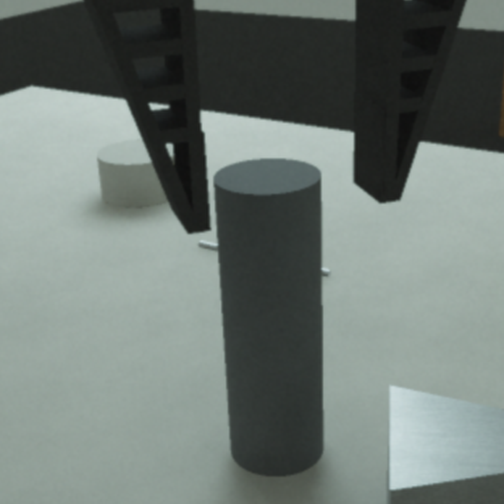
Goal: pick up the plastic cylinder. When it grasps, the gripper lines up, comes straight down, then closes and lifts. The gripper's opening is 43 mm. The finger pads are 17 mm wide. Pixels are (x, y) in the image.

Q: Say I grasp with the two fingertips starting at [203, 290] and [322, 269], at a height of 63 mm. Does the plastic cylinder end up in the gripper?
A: Yes
